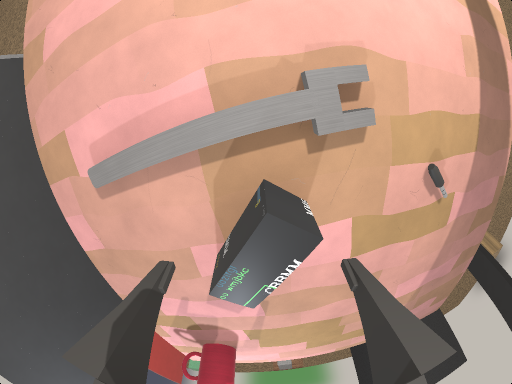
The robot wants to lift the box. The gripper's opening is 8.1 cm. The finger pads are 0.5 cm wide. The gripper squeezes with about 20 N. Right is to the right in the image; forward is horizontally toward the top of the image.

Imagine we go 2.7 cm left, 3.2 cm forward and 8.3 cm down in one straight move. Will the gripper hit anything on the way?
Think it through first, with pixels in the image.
Path of the gripper's tip: (258, 267) to (221, 152)
Height above the table: 9.1 cm to 0.8 cm
After 8.9 cm, a finger hits the wrench at (171, 158).
Answer: Yes.
